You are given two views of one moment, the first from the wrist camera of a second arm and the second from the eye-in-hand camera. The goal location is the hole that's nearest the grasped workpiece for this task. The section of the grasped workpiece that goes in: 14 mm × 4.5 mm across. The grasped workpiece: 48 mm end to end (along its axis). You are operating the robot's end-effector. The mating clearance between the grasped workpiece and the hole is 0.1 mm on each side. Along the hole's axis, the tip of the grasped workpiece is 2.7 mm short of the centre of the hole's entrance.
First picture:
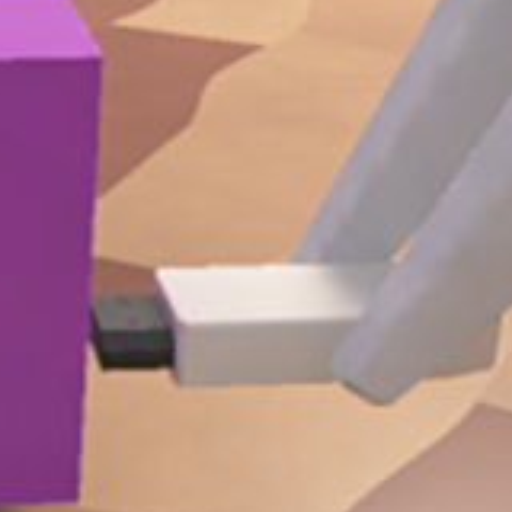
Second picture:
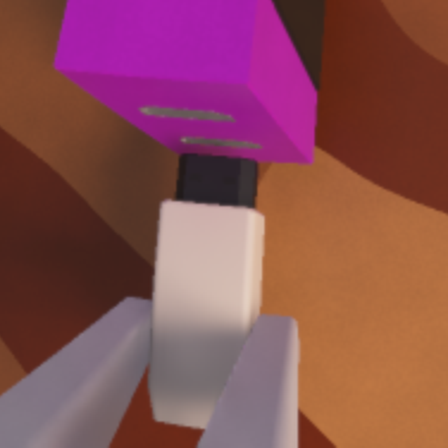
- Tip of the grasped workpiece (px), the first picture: [91, 329]
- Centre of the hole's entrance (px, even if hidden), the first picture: [68, 330]
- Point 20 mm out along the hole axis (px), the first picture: [231, 325]
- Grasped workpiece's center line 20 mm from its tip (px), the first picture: [254, 324]
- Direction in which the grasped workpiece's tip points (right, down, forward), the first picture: [-1.00, 0.03, -0.04]
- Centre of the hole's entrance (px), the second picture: [219, 142]
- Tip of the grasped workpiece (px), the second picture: [217, 157]
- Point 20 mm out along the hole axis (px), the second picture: [209, 254]
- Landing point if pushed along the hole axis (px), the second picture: [219, 142]
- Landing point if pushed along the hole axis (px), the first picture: [68, 330]
